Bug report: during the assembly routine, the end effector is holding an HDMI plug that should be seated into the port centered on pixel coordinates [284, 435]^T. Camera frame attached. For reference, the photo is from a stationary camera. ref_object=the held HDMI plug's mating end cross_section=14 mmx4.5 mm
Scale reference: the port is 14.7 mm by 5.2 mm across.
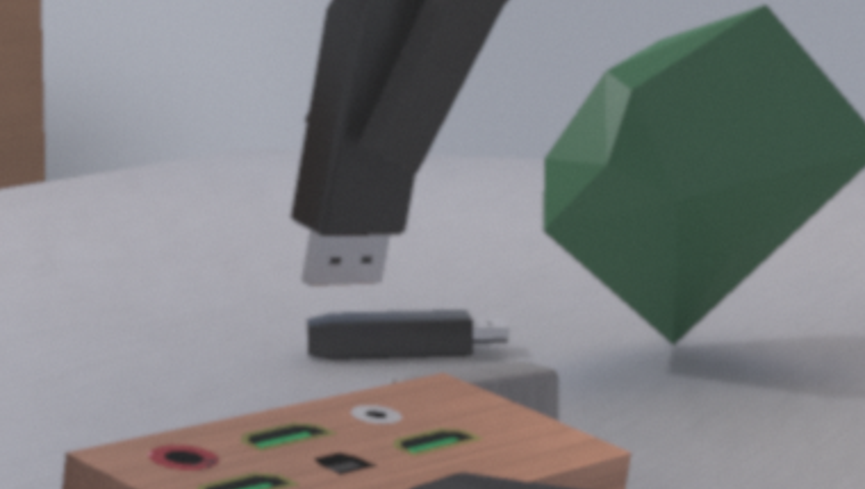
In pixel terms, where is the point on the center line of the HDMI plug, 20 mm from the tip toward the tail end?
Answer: (359,161)
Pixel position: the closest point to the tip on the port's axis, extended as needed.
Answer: (305,274)
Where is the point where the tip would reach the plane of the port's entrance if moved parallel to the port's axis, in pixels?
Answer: (316,442)
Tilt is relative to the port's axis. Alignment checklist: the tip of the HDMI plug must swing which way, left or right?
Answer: right
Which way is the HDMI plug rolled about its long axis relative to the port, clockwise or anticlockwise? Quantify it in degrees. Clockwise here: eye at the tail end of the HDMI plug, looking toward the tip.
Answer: 8° clockwise
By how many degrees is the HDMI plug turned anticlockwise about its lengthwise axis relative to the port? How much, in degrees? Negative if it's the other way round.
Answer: -8
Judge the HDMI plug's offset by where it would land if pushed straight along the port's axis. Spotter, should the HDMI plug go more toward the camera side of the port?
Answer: No
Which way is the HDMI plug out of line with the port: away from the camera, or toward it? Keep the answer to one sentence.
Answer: It is out of line toward the camera.
